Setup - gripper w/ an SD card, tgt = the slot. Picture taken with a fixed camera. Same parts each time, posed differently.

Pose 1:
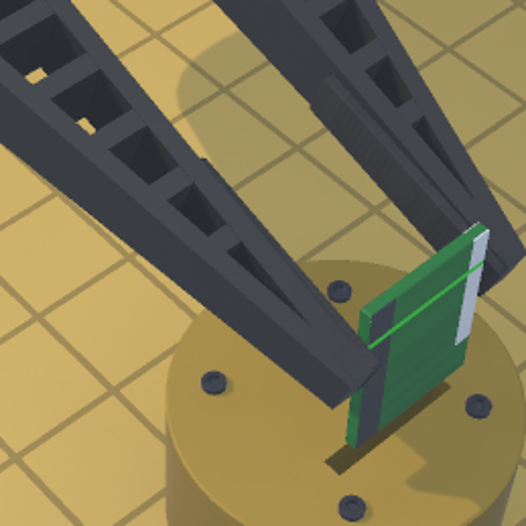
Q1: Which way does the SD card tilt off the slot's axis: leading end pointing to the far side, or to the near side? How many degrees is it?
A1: 0.6 degrees to the near side
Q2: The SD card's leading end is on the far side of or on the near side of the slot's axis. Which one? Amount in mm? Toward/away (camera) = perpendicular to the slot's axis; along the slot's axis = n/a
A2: 1.3 mm to the near side
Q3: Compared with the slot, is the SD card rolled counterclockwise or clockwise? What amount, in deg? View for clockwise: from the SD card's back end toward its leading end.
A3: 0.0 degrees
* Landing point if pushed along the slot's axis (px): (399, 432)

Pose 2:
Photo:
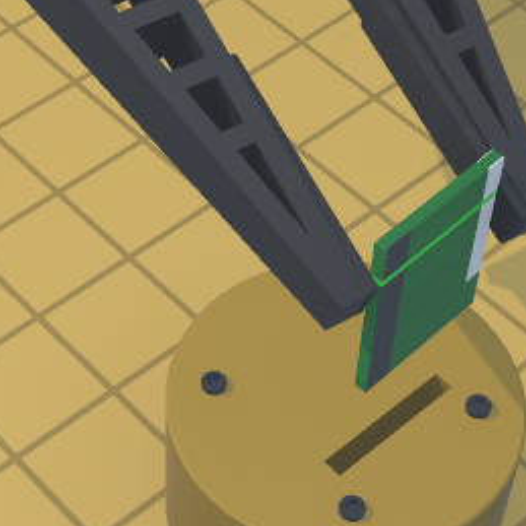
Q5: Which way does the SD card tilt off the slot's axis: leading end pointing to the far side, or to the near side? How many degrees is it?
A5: 0.0 degrees
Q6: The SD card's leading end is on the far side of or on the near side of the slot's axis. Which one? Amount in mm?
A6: 1.2 mm to the near side
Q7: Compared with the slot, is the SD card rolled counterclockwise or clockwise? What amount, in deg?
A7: 2.5 degrees counterclockwise
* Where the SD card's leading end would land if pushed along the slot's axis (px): (398, 431)

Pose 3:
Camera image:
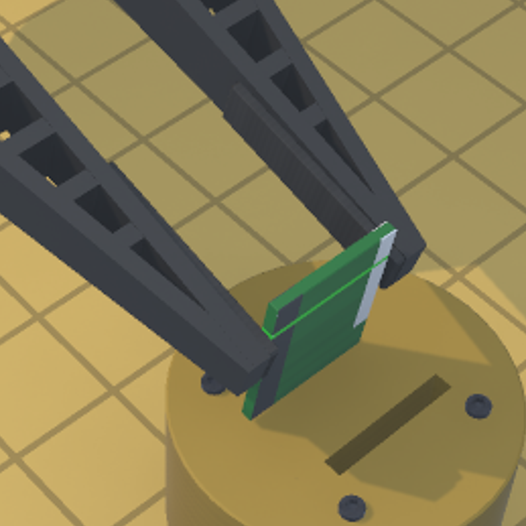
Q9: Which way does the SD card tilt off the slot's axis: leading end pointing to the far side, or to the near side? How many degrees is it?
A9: 4.2 degrees to the far side
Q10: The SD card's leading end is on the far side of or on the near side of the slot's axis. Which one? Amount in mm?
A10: 5.5 mm to the far side
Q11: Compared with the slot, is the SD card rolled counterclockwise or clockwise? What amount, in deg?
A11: 0.7 degrees clockwise
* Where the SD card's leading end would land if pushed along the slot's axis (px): (300, 382)

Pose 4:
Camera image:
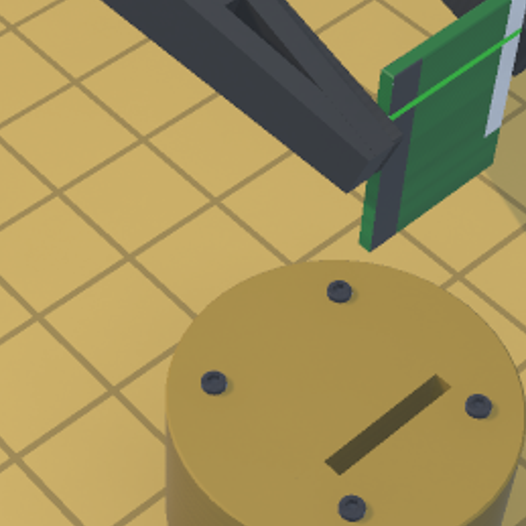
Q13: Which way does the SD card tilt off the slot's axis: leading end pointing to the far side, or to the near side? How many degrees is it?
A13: 0.0 degrees
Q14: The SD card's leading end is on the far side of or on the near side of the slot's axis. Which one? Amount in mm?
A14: 0.0 mm
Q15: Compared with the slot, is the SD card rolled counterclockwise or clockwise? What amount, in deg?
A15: 0.0 degrees
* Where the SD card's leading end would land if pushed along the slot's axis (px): (389, 423)

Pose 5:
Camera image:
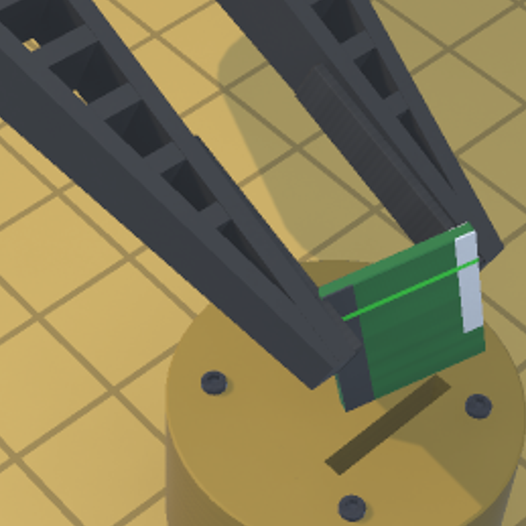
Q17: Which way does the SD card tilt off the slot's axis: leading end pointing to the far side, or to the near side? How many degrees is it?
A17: 6.3 degrees to the far side
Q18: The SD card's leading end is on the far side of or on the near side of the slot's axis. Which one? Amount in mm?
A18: 4.6 mm to the far side
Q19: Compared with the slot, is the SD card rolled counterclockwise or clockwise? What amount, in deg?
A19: 20.6 degrees clockwise
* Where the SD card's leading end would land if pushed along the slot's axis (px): (408, 403)

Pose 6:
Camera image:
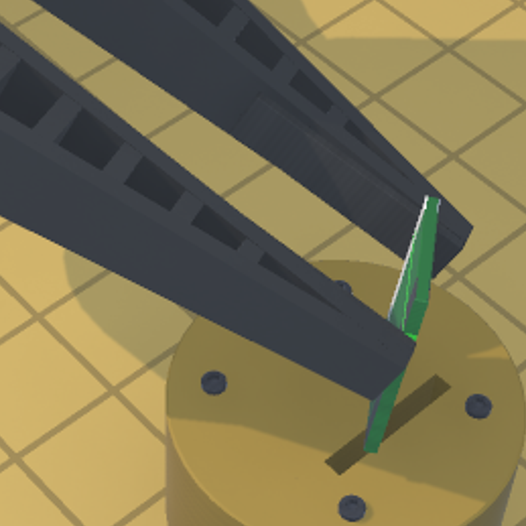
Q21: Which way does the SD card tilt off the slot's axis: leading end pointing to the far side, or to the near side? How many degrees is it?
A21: 10.2 degrees to the near side
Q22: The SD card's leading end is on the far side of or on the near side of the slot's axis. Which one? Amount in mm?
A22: 1.6 mm to the far side
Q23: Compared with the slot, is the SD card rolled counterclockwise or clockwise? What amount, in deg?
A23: 37.3 degrees counterclockwise
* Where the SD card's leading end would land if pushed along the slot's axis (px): (374, 412)
